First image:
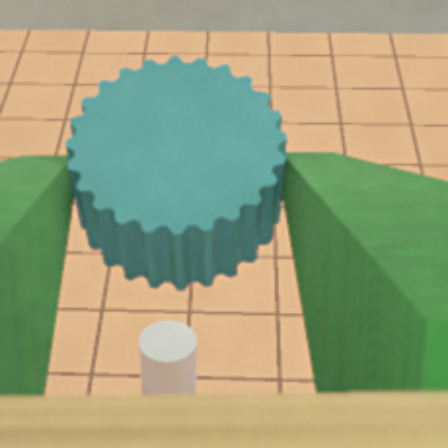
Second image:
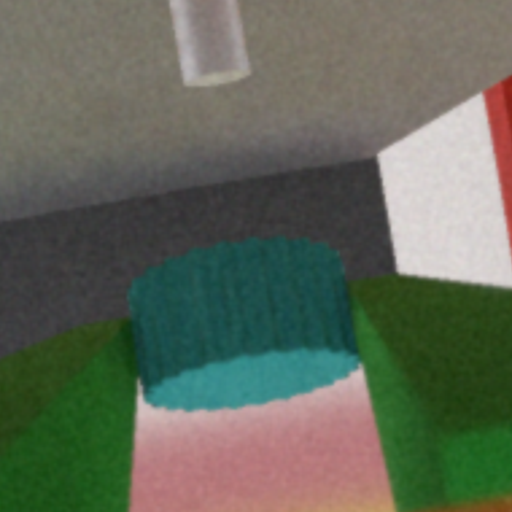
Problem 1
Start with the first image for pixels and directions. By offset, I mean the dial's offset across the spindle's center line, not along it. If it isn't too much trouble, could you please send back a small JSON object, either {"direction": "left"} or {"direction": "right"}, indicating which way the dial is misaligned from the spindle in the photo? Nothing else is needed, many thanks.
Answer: {"direction": "right"}

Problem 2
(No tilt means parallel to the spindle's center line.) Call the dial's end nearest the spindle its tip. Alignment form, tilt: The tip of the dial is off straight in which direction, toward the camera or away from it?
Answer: The tip is off straight by 19.5° away from the camera.

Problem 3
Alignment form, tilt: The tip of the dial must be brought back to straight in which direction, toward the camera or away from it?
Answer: The tip must be brought back 19.5° toward the camera.

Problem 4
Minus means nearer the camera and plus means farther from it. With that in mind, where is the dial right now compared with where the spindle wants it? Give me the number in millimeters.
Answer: +0.7 mm
